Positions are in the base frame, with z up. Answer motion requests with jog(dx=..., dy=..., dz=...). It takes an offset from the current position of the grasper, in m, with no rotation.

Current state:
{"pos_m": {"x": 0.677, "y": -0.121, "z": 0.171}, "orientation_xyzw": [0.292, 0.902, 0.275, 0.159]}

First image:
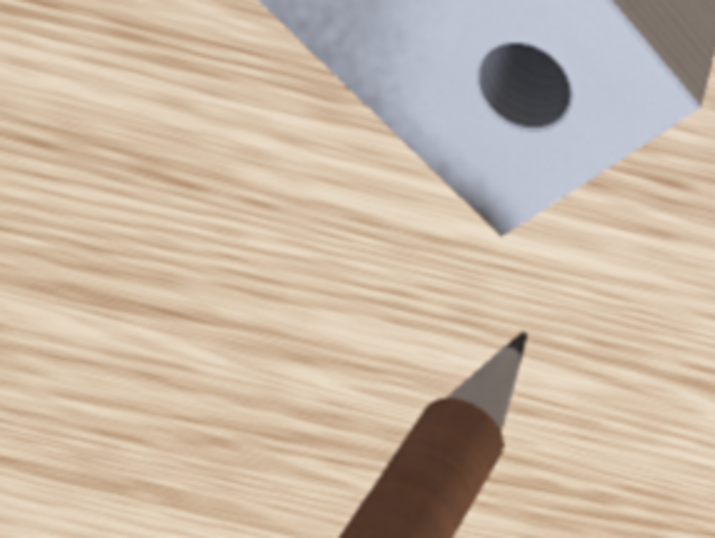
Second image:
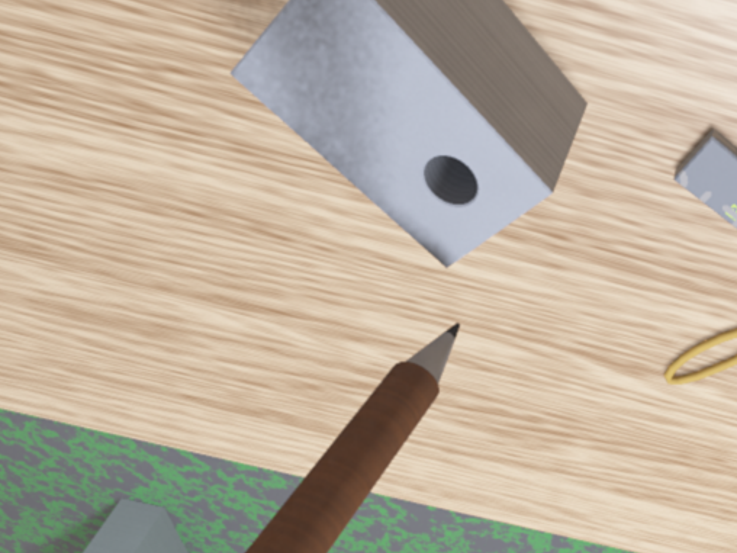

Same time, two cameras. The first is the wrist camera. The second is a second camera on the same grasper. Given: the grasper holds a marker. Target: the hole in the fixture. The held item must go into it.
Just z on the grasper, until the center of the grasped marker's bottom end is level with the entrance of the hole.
jog(dx=0.000, dy=0.000, dz=-0.015)
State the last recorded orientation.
[0.292, 0.902, 0.275, 0.159]
